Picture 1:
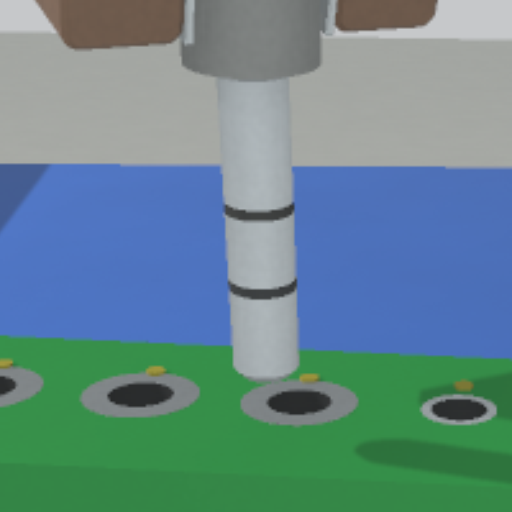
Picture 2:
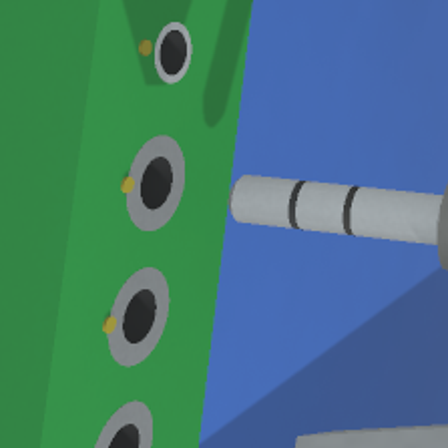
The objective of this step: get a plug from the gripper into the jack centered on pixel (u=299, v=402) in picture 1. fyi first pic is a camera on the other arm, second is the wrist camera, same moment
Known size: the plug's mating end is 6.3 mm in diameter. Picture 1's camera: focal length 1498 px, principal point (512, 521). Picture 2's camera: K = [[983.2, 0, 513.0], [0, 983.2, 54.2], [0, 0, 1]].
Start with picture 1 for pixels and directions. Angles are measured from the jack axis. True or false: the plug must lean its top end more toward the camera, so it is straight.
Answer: False
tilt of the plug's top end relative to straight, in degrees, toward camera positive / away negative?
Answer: +3°
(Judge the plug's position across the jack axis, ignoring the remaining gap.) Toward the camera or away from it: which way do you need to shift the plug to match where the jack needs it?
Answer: Away
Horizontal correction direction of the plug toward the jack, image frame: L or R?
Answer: R
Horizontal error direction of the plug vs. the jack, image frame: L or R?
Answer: L
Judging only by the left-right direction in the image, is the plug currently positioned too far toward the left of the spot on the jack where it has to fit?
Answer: Yes
